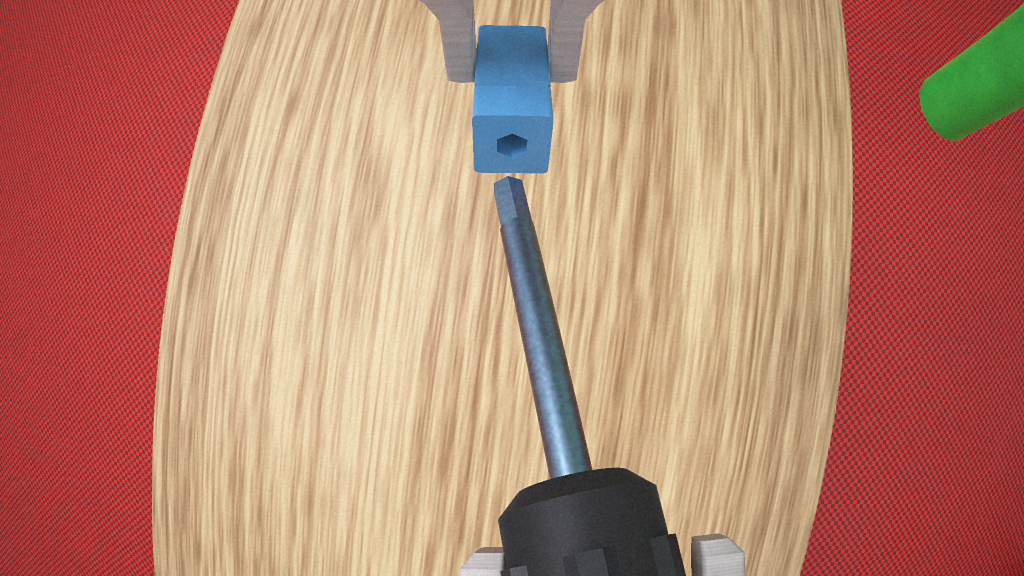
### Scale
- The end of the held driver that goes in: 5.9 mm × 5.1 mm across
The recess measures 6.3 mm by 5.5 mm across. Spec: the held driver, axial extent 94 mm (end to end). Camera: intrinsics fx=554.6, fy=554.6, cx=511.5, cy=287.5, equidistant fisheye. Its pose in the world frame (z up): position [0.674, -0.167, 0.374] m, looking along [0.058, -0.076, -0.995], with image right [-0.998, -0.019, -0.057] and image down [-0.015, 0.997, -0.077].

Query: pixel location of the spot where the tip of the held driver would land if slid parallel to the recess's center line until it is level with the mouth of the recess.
[507, 162]

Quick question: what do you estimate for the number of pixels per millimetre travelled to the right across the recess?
5.5

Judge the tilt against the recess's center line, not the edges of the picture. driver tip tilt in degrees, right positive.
-9.4

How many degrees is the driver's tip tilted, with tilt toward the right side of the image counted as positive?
-9.4°

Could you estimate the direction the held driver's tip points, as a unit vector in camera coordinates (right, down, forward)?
[-0.17, -0.83, 0.53]

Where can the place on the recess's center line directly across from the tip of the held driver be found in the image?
[512, 169]

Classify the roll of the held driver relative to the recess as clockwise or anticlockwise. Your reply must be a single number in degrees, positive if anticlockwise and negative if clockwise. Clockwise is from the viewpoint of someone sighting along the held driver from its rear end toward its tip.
1.4

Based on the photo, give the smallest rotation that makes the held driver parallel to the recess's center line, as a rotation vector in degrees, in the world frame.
[-2, 4, -9]

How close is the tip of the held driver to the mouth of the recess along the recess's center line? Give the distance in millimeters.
5.8 mm

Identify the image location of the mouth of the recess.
[511, 145]

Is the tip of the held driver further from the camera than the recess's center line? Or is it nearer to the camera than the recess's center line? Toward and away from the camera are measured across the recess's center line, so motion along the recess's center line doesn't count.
further

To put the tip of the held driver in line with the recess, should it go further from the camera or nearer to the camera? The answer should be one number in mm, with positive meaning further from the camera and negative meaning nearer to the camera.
-4.5

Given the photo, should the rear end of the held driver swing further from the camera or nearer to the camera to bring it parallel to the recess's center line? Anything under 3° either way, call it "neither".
neither

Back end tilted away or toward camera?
toward

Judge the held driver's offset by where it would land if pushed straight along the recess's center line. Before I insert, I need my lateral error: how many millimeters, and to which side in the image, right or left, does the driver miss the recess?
0.8 mm, left

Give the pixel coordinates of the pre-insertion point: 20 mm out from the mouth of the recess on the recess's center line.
[512, 235]

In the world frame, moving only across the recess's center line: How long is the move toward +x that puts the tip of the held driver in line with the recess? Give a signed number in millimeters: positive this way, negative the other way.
-1.0

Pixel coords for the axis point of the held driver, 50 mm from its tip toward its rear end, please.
[567, 458]

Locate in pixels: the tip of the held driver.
[507, 185]
